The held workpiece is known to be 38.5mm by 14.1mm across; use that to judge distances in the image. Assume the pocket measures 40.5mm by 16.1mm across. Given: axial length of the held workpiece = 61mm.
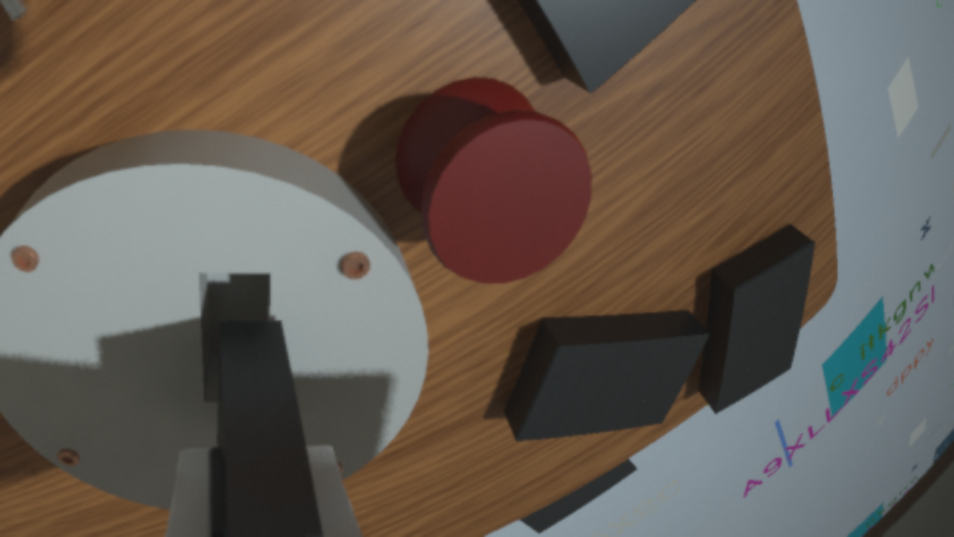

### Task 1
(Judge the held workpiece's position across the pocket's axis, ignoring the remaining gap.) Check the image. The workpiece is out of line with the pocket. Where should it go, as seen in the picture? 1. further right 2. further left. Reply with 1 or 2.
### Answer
2
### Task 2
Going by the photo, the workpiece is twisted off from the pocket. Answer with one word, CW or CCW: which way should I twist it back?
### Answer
CCW
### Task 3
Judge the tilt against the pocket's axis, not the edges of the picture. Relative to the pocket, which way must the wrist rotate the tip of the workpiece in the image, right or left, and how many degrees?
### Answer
Right, 5 degrees
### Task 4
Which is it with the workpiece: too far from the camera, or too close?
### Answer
Too far from the camera, 10.0 mm.
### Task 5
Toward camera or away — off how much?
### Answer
10.0 mm away from the camera.
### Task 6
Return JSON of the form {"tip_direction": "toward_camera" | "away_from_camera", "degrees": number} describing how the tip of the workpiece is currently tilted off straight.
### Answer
{"tip_direction": "away_from_camera", "degrees": 2}
